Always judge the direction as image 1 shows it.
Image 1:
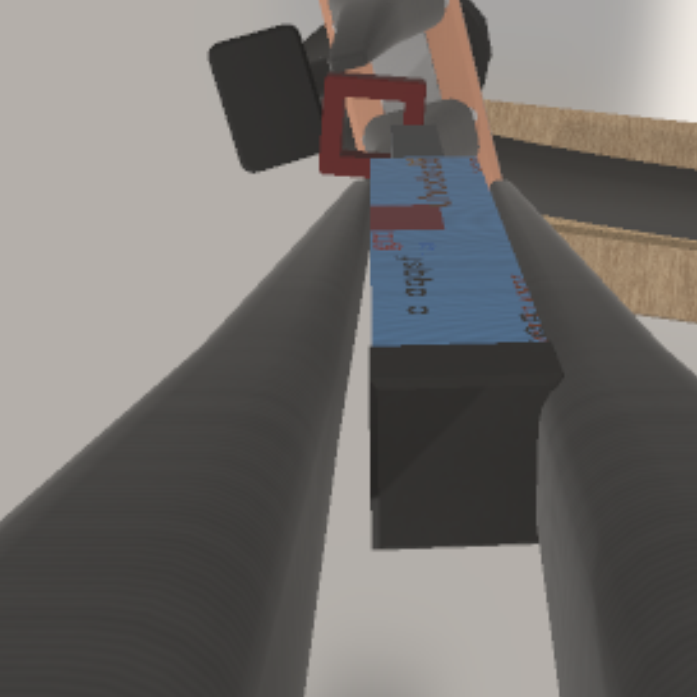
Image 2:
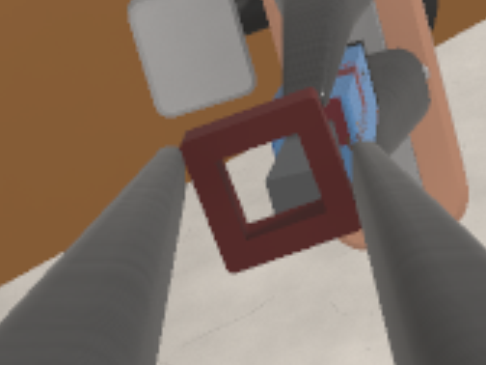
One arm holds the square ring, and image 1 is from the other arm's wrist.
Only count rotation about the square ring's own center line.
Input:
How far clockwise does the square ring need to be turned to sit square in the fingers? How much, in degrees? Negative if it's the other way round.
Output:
-19
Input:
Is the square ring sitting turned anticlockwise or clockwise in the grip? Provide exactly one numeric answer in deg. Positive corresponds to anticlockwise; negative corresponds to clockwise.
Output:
-19
